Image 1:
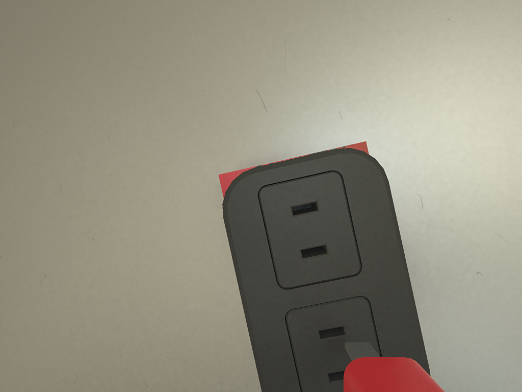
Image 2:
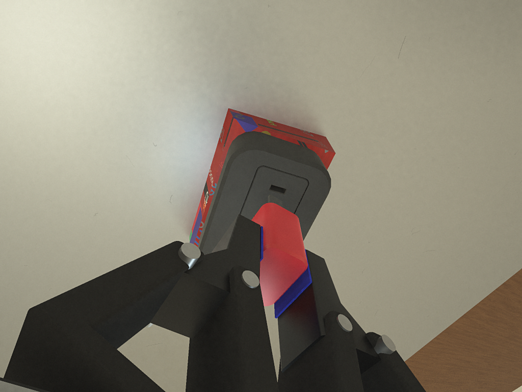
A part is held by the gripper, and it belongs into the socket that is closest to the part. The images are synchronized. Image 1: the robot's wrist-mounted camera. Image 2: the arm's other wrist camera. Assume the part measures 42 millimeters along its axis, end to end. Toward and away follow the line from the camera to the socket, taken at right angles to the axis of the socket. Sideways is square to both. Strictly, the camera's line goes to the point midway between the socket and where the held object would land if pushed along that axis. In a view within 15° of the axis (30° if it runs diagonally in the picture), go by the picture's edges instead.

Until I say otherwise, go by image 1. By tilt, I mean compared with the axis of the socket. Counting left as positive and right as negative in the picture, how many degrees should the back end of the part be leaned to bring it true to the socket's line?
3°

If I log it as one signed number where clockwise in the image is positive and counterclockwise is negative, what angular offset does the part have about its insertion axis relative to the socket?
12°

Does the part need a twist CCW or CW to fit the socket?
It needs a 12° twist CCW.

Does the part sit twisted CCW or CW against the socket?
It sits twisted 12° CW.

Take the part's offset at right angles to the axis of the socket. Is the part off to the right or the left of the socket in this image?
The right

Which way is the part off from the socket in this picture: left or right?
right

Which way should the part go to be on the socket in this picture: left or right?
left
